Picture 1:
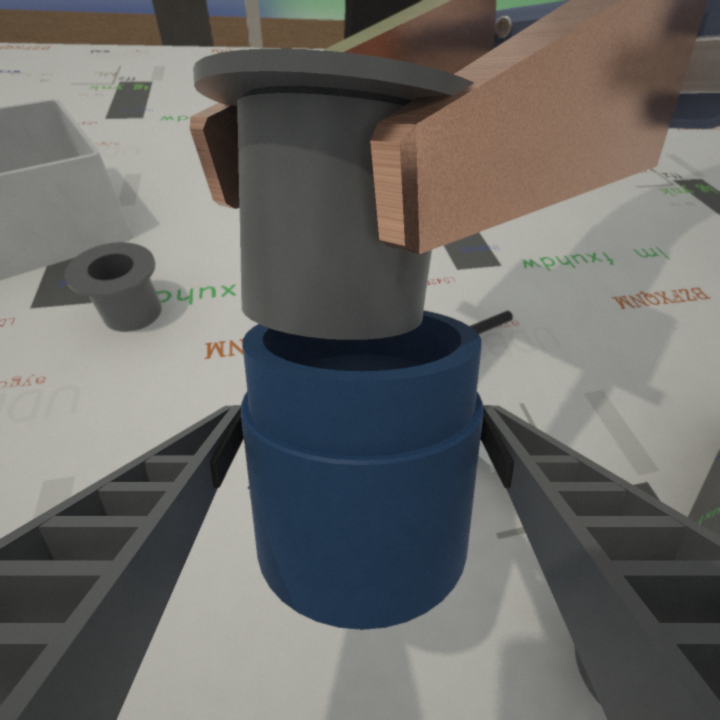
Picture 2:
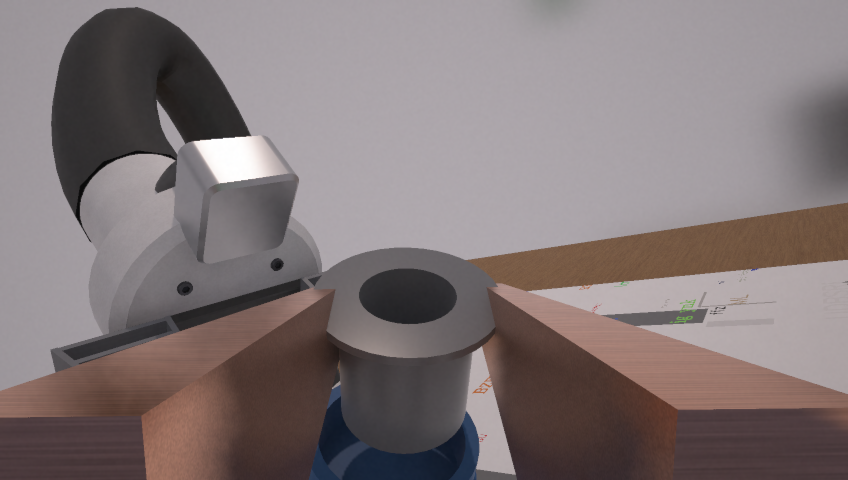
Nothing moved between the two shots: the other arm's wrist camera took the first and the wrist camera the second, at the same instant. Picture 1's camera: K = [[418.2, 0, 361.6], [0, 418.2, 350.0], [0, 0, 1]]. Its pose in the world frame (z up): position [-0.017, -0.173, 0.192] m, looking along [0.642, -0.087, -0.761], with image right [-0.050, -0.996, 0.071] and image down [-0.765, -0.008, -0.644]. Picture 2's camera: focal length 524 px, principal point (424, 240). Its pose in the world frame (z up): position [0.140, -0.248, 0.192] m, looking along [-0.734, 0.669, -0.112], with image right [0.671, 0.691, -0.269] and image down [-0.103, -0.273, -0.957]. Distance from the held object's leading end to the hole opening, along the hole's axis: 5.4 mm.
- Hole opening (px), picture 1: (362, 332)
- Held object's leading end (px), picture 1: (333, 308)
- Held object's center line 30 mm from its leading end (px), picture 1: (345, 116)
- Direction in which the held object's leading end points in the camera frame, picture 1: [-0.09, 0.93, 0.36]
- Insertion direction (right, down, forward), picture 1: [0.00, 0.94, 0.35]
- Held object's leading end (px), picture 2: (404, 402)
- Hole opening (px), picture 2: (392, 433)
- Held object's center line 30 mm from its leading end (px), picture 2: (407, 304)
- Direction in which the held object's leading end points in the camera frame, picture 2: [-0.05, 0.88, 0.48]
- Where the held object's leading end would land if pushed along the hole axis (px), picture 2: (401, 417)
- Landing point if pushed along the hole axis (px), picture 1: (334, 337)
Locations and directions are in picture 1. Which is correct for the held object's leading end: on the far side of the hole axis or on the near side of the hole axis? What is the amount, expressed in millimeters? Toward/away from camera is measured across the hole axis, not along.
Near side, 2.5 mm
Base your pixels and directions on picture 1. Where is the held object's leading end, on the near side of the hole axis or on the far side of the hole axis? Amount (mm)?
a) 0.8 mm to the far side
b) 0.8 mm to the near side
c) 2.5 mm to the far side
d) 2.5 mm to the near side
d
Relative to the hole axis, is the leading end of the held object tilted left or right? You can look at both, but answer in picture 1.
Left
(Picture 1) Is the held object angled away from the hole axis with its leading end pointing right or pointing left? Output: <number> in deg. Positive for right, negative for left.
-5
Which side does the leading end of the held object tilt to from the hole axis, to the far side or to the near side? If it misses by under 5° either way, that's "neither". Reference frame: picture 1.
neither
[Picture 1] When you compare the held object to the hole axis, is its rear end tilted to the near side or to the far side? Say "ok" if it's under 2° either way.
ok
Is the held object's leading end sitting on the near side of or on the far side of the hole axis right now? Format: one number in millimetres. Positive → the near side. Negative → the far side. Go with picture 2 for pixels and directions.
-5.4
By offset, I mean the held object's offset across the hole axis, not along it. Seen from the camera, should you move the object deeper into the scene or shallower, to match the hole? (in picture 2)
Shallower
